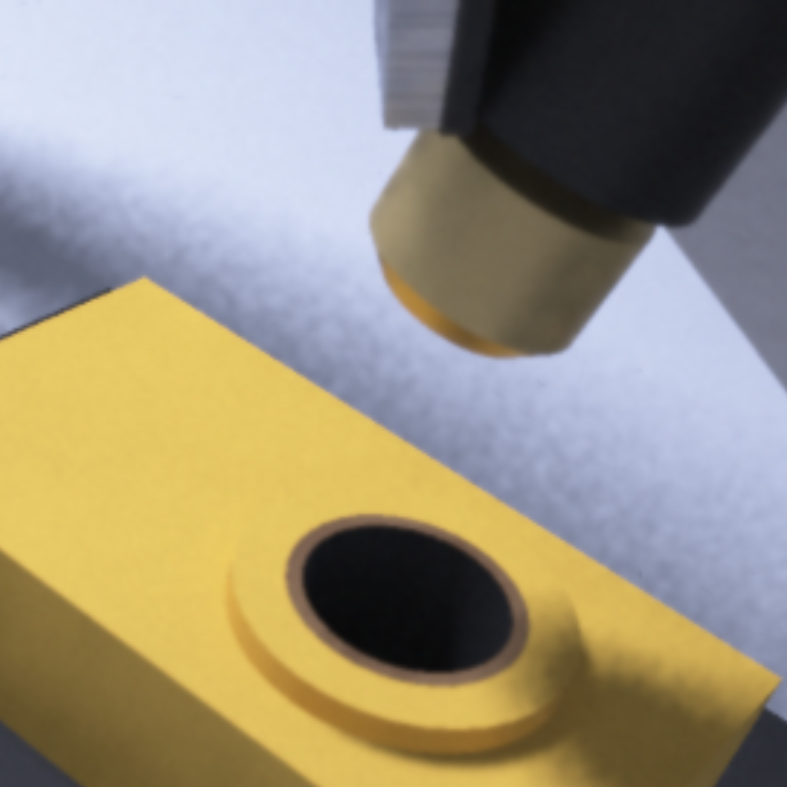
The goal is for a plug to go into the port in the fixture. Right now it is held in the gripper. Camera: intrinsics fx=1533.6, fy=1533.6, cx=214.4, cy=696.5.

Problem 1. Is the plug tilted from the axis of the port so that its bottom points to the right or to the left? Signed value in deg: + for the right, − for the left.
-15
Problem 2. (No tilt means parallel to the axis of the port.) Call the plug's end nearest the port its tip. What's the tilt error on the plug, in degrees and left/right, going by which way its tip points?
15° left
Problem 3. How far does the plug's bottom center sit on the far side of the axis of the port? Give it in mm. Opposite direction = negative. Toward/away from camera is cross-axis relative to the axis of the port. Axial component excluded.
2.9
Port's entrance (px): (408, 596)
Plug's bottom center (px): (453, 302)
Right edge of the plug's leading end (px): (523, 346)
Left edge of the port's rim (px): (304, 560)
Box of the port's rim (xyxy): [301, 524, 513, 674]
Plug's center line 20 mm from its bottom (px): (629, 43)
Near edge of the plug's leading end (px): (441, 337)
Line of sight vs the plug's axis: 67°
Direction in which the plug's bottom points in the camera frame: [-0.44, 0.63, 0.64]
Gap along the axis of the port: 23.7 mm
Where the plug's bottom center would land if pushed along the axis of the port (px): (366, 558)
